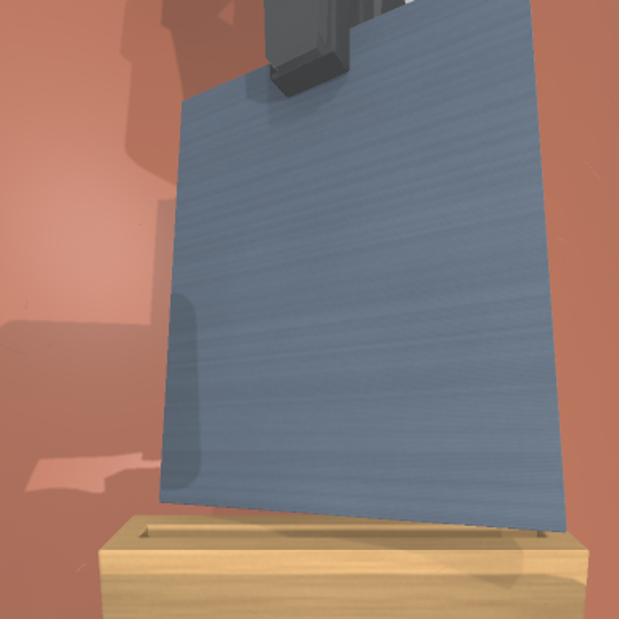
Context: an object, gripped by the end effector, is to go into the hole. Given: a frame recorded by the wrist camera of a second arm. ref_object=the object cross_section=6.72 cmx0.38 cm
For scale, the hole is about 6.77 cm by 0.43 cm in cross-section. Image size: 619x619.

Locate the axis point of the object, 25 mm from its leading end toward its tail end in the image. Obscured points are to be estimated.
[326, 355]
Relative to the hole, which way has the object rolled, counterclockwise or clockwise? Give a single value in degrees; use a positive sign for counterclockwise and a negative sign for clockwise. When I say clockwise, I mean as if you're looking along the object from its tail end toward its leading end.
-26.6
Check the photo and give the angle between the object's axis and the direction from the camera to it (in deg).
82.4
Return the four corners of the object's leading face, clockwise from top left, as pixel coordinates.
[158, 502], [174, 500], [567, 528], [566, 533]
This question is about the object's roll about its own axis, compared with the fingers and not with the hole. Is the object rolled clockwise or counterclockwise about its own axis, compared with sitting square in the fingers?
counterclockwise
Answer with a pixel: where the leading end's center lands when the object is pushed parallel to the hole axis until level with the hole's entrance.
[325, 547]
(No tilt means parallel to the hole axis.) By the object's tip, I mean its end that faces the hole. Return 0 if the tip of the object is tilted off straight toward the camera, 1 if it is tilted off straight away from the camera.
0
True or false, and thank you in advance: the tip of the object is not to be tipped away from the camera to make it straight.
False
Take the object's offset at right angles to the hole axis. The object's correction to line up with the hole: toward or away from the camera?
Away
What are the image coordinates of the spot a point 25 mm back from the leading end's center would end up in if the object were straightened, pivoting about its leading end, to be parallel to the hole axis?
[325, 352]
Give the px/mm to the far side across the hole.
2.7
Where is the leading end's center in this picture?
[325, 513]
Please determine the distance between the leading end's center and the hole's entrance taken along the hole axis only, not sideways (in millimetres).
6
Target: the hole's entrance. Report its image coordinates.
[342, 531]
